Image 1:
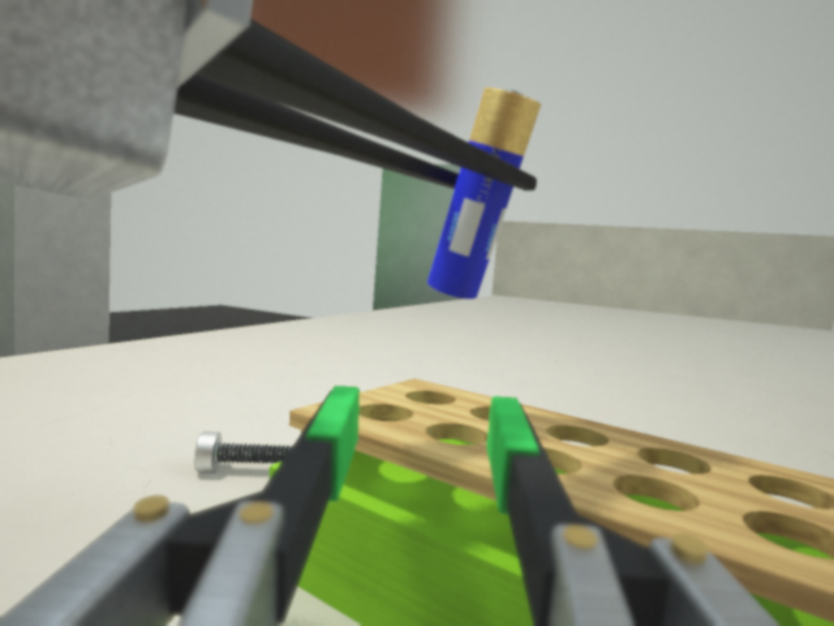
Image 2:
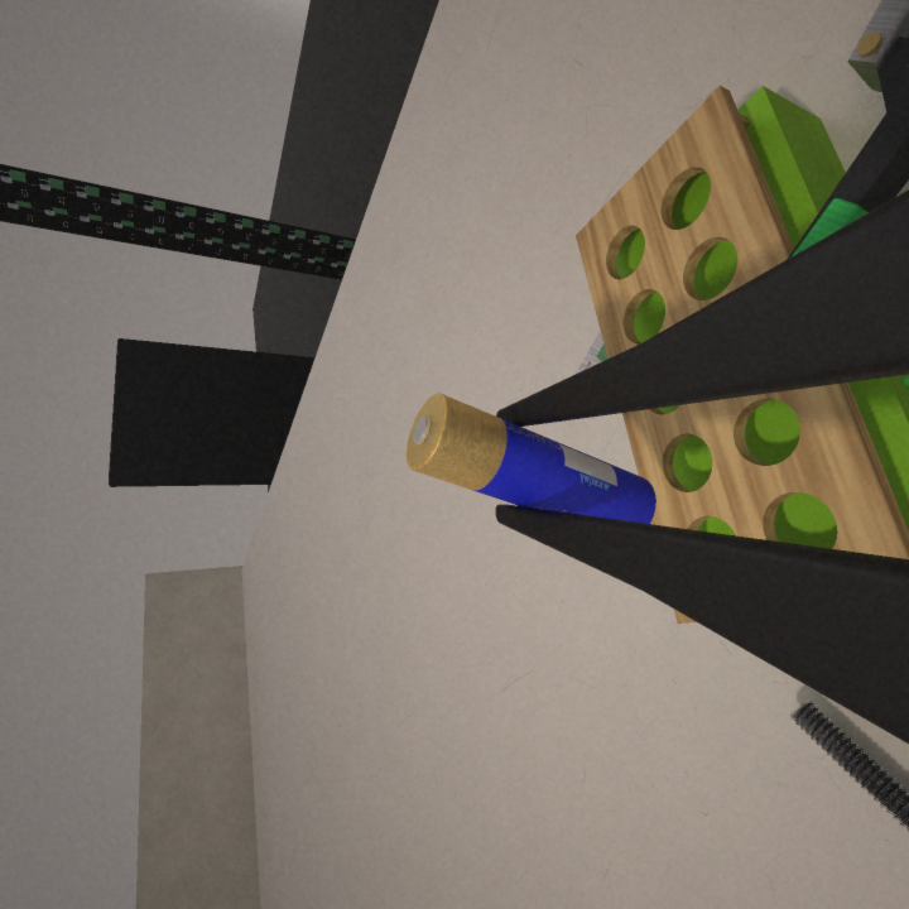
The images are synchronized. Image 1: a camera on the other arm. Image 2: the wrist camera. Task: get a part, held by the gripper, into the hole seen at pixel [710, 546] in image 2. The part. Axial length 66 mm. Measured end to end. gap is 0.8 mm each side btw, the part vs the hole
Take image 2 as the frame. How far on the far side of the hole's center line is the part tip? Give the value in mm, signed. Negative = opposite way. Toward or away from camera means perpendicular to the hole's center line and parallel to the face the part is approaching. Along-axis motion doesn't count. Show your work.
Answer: Image 2: tip at (629, 508), hole at (710, 546)
Image 1: tip at (452, 289), hole at (430, 397)
Let g be the gap along the axis, d the offset away from image 2's camera, and s the offset downward in image 2
s ≈ -13.3 mm
In image 2 it looks 17.9 mm out along the axis: 0.59 g + 0.8 d + 0.05 s = 17.9
In image 1 it looks 37.7 mm out along the axis: 0.97 g + 0.2 d + 0.17 s = 37.7
Solving: g = 42.9 mm, d = -8.5 mm
=> -8.5

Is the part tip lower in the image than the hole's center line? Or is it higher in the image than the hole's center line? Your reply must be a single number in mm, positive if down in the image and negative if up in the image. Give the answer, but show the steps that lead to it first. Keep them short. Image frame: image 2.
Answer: Tip at (629, 508), hole at (710, 546)
Gap along the axis ≈ 43.2 mm
Pushed straight in, it lands at (728, 503)
Its miss has a component of 42.3 px up in the image
Scale that way ≈ 3.19 px/mm
Offset = 42.3 / 3.19 = 13.3 mm
=> -13.3

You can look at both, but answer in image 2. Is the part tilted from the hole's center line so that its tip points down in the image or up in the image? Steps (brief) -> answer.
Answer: Tip at (629, 508)
50 mm back along its center line: (480, 452)
If it were straight, that would be at (473, 516)
The difference has a component of 63.2 px up in the image
At about 4.28 px/mm, that's 63.2 / 4.28 = 14.8 mm
Its rear end leans asin(14.8 / 50) = 17° that way, so its tip points down in the image
=> Down

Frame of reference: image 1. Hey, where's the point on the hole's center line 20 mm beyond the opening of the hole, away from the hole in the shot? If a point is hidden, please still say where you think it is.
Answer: (434, 346)

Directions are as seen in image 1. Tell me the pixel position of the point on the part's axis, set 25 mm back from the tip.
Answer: (473, 220)

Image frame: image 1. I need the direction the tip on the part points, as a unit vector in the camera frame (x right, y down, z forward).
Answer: [-0.27, 0.91, 0.32]

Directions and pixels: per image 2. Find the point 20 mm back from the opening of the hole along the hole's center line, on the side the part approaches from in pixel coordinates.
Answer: (668, 551)

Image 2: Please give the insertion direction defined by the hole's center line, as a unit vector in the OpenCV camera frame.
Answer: [0.88, 0.01, 0.48]

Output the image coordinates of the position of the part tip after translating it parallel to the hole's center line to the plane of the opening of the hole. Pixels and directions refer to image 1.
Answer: (441, 409)
